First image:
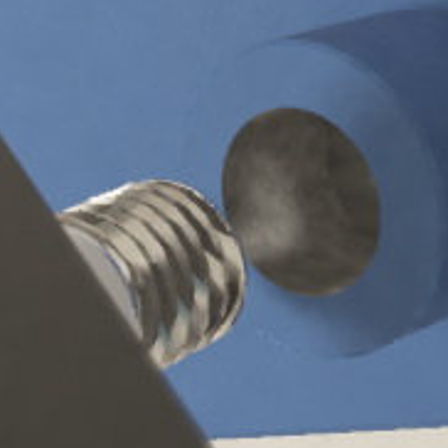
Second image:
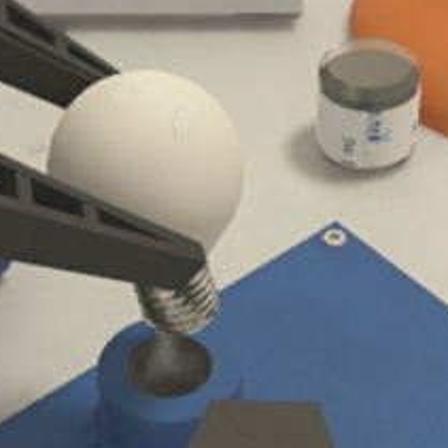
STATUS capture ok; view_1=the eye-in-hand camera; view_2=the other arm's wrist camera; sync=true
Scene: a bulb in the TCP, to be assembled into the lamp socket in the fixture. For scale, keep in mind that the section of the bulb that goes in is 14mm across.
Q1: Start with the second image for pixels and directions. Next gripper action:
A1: Tilt the bulb's back end 7 deg right, pivoting on its leading end. Shift the bulb 3 mm left and 4 mm closer to the camera. Then guide it straight in.
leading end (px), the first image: (176, 259)
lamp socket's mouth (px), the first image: (296, 202)
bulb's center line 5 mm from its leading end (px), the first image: (137, 278)
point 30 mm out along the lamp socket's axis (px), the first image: (13, 303)
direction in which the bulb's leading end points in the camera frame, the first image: [0.73, -0.27, 0.63]
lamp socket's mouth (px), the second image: (169, 365)
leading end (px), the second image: (180, 309)
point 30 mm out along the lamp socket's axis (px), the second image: (157, 240)
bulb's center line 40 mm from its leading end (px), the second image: (136, 132)
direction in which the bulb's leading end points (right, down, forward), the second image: [0.14, 0.62, 0.77]
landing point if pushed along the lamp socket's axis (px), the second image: (183, 348)
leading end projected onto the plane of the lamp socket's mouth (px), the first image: (260, 229)
